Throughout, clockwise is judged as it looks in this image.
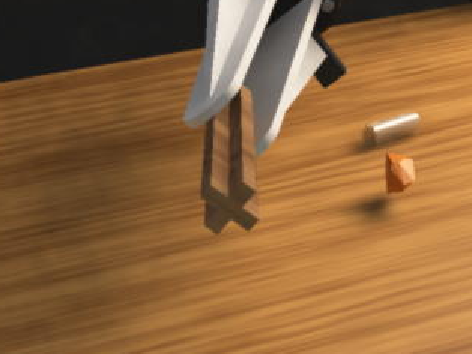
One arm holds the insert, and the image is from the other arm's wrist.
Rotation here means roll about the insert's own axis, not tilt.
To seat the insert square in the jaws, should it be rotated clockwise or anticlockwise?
Clockwise
